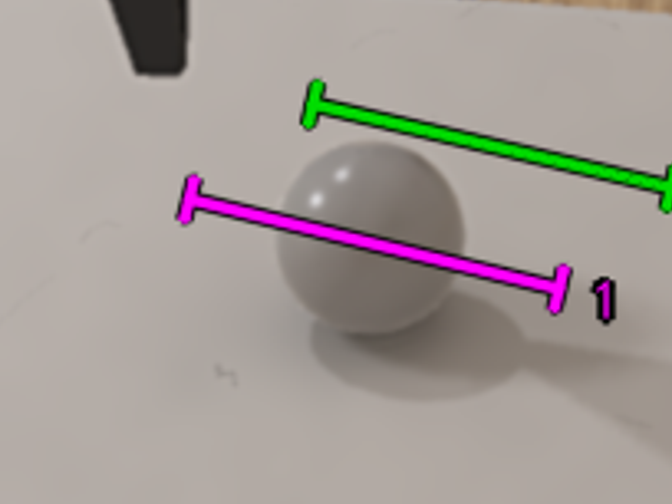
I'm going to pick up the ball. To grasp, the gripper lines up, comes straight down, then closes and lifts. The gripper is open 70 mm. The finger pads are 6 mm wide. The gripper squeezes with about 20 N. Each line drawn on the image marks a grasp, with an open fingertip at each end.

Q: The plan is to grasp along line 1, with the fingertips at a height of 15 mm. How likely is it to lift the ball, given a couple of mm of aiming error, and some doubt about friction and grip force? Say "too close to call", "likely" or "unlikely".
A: likely
